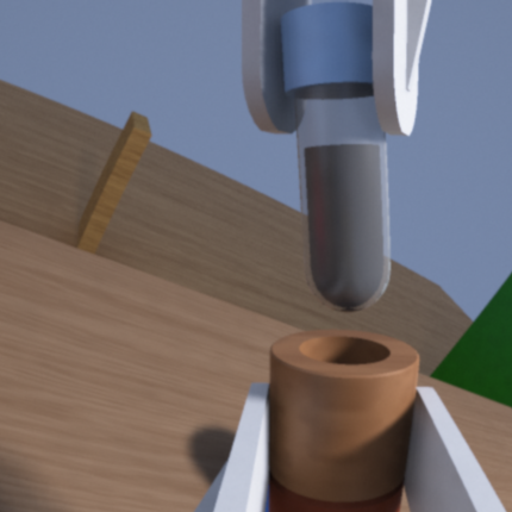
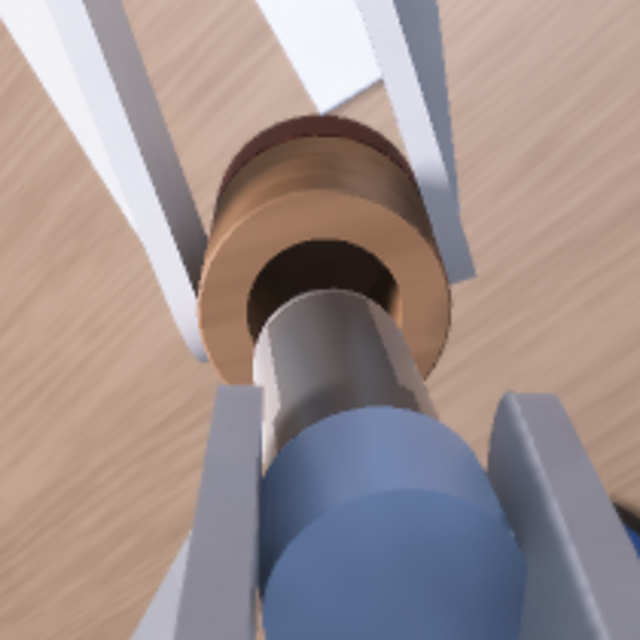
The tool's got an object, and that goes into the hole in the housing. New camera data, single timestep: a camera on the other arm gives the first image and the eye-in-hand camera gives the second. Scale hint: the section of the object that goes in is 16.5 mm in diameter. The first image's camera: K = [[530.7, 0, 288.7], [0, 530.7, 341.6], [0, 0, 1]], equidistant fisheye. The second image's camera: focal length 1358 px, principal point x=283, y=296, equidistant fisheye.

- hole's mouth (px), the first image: x=344, y=349
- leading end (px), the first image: x=348, y=310
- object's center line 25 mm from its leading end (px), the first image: x=343, y=180
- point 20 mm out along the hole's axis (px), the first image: x=350, y=248
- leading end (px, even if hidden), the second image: x=323, y=340
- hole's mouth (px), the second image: x=324, y=313
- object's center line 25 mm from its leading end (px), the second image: x=349, y=433
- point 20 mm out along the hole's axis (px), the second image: x=328, y=382
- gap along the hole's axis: 7.9 mm
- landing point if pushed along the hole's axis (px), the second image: x=322, y=314
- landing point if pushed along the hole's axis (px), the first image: x=346, y=349
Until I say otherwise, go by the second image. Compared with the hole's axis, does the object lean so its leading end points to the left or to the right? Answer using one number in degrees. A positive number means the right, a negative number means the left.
-5
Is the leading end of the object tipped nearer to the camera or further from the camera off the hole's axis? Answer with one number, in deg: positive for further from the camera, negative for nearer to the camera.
1
